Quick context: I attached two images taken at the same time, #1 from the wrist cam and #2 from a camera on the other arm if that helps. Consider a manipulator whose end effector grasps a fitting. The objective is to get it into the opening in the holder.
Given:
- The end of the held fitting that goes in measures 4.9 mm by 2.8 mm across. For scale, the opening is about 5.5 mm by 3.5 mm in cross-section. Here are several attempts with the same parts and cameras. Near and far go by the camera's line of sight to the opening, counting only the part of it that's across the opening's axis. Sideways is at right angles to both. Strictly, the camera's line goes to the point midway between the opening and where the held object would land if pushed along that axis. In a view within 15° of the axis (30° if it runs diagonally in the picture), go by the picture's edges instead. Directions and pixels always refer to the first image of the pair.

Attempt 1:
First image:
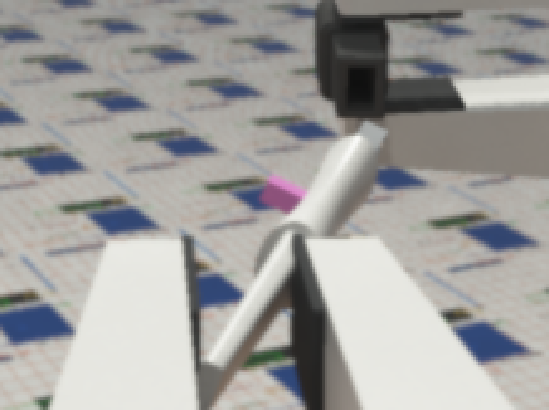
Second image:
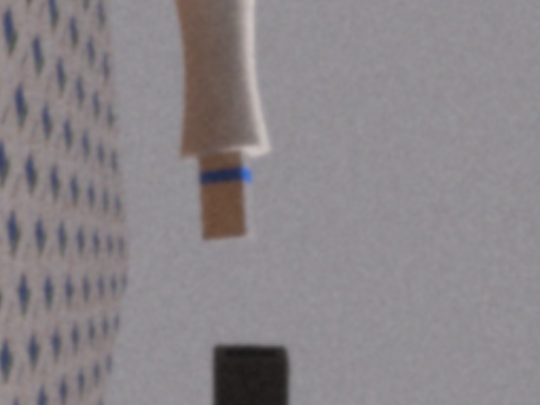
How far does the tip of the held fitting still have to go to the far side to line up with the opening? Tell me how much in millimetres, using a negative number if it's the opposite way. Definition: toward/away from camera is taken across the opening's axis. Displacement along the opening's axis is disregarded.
-2.4
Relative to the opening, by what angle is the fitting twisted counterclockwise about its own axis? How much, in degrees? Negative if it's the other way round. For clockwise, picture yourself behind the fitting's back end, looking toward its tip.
-19.5
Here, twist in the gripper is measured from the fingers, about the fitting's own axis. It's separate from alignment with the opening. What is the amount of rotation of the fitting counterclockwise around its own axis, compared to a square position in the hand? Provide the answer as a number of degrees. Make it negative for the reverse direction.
-18.3
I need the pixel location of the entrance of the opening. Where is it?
(361, 88)

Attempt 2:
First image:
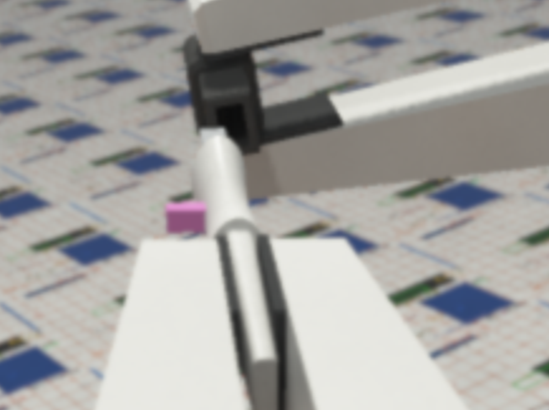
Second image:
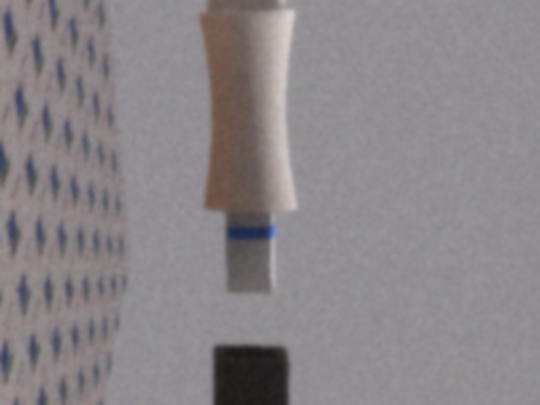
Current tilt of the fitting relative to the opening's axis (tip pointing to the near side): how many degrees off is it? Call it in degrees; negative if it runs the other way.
1.8
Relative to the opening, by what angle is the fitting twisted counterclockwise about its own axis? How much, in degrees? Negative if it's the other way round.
-9.2
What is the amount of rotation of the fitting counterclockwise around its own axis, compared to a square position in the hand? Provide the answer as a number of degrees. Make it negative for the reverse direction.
0.0
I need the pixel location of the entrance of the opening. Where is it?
(232, 126)

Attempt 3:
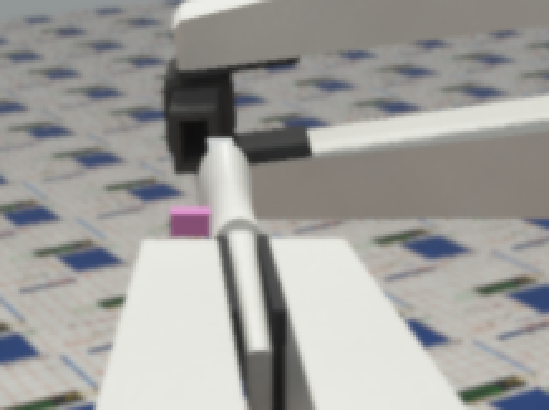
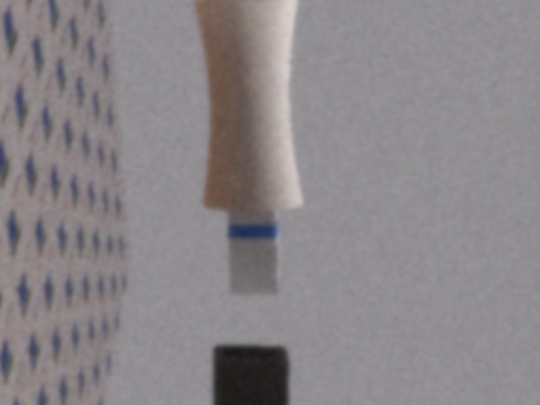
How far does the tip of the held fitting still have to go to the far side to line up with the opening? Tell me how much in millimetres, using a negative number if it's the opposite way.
0.9
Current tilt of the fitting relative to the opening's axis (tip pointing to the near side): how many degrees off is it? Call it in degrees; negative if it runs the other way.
1.8
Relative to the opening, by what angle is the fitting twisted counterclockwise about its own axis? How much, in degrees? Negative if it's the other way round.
-4.9
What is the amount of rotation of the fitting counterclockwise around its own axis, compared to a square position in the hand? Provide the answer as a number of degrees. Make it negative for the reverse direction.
0.0
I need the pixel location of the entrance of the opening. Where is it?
(195, 142)

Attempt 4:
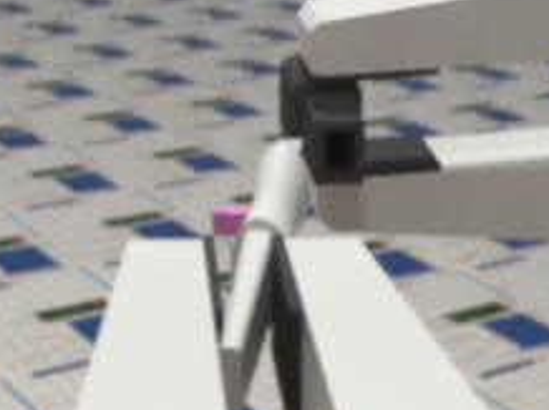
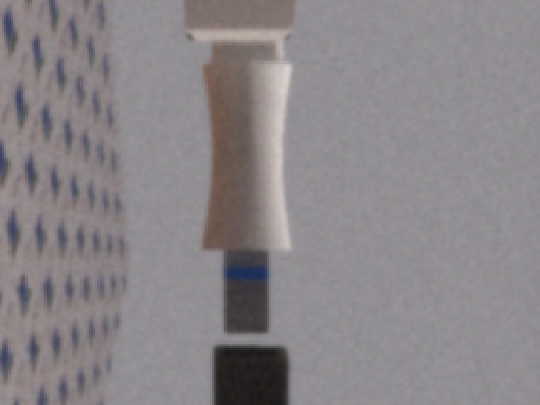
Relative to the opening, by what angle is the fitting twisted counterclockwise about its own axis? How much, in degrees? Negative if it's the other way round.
3.0
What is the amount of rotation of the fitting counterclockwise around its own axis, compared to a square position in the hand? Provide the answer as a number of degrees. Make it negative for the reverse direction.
3.1
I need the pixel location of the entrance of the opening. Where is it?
(339, 153)

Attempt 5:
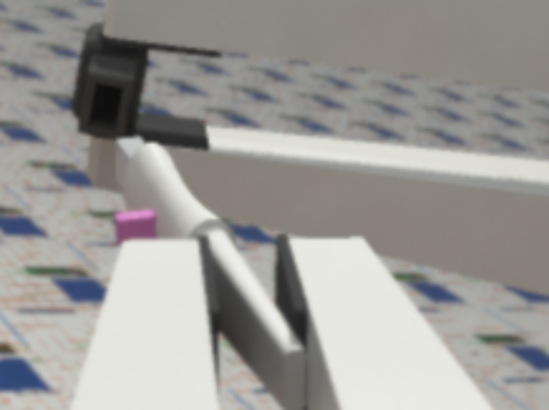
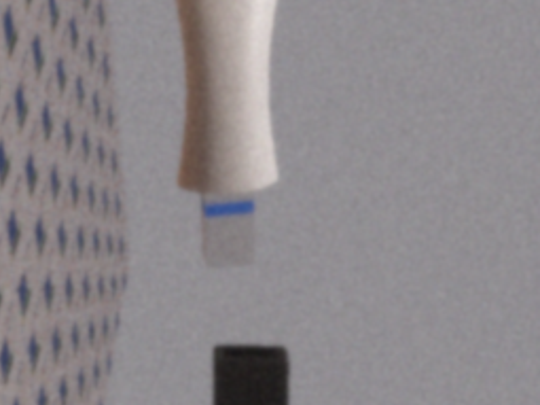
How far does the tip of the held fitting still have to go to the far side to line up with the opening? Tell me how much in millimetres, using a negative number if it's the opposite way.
-2.7
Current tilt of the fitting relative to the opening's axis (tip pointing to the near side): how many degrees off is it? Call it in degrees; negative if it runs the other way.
1.7
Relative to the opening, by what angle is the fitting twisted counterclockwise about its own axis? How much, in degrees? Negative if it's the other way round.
10.8
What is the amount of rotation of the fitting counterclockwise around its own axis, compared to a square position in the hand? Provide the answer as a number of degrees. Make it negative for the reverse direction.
-0.6
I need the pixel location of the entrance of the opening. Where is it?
(105, 106)
